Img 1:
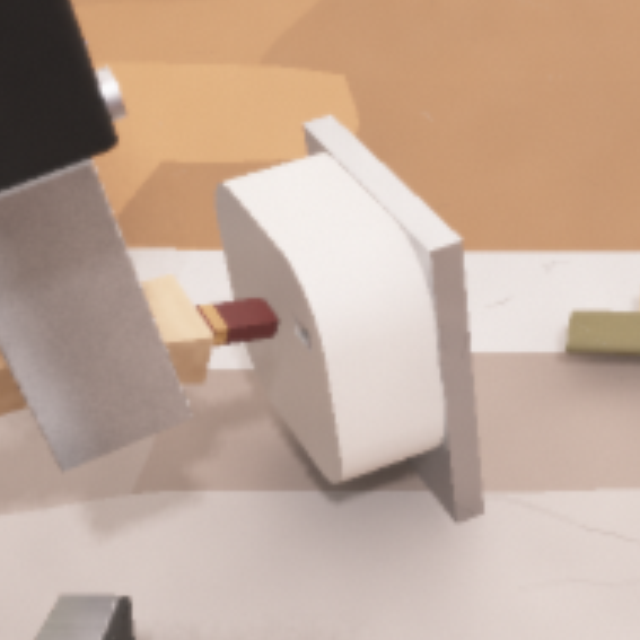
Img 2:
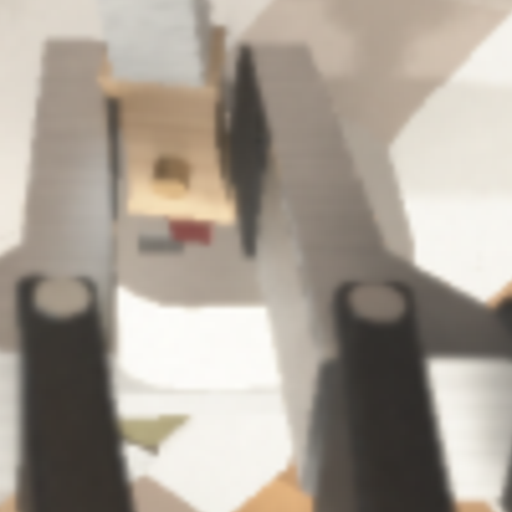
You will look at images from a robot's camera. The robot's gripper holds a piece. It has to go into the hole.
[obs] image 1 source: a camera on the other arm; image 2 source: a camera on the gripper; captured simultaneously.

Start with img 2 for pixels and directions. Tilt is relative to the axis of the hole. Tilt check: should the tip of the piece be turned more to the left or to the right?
left

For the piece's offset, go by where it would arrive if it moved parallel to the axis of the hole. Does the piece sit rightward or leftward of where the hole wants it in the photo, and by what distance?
Rightward, 4.0 mm

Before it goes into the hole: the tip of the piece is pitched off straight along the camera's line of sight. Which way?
Away from the lens

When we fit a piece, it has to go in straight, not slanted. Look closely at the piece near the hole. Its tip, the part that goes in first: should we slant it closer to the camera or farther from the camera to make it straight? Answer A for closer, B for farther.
A
